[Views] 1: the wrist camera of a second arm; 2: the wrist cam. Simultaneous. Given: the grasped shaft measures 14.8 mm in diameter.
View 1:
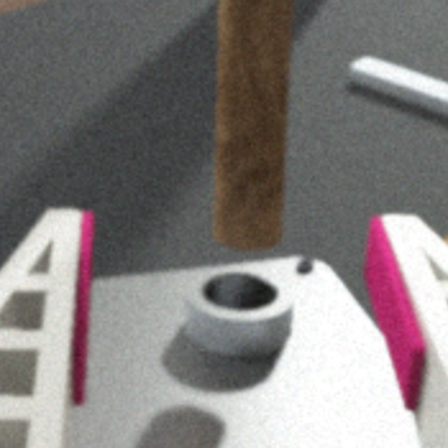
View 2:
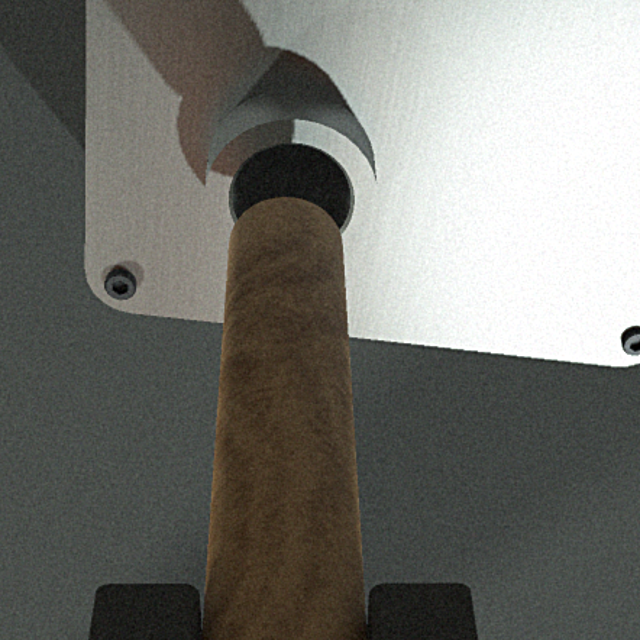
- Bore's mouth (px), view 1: [240, 291]

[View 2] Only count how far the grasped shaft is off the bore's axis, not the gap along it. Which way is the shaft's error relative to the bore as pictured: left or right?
Left
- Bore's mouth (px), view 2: [291, 201]
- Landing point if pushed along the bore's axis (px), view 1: [245, 293]

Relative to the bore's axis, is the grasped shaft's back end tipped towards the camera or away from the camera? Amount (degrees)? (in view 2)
0 degrees
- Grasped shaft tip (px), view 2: [286, 248]
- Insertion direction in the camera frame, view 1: [0.00, 0.95, 0.32]
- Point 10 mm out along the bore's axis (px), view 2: [292, 240]
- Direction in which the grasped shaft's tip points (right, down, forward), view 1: [0.00, 0.95, 0.32]
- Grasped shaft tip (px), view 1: [247, 235]

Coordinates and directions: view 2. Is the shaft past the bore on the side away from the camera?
No

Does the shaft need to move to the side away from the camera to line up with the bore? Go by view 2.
Yes
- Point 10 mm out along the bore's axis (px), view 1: [241, 250]
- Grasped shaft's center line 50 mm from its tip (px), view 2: [285, 520]
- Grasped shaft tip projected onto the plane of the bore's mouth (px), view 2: [285, 193]
